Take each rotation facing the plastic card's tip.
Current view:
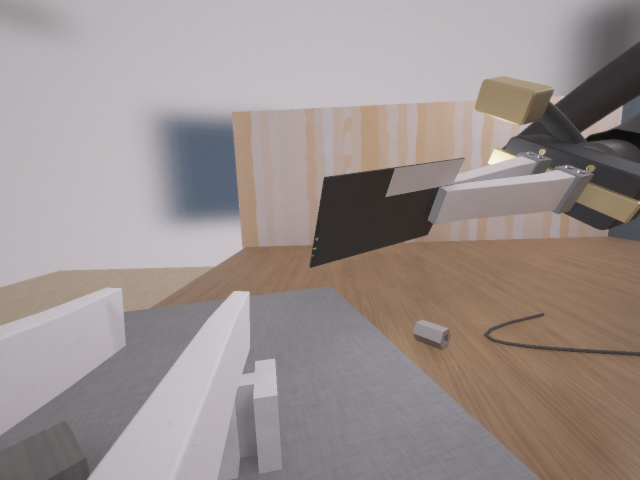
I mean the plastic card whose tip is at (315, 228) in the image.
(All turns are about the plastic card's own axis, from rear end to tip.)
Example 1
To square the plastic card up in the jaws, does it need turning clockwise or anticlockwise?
anticlockwise
